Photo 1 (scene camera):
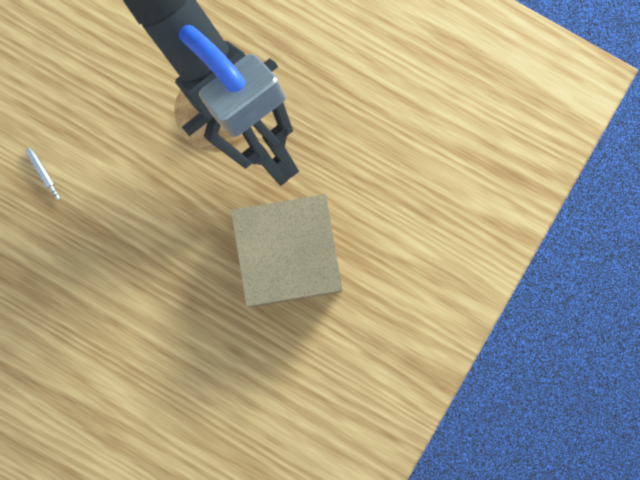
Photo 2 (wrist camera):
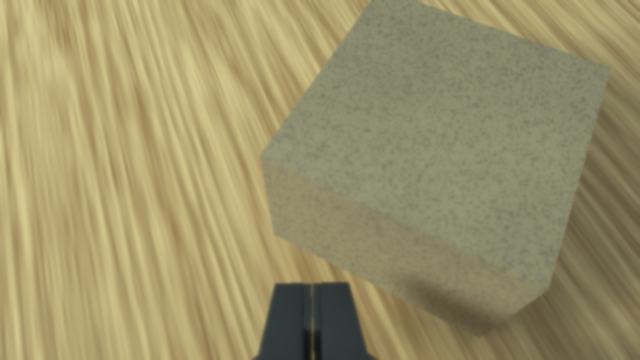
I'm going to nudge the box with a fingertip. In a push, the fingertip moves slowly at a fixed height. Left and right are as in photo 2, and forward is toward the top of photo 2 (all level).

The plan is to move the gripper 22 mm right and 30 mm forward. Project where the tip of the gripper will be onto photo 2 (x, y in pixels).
(383, 209)

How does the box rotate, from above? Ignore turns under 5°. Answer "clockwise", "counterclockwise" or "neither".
neither
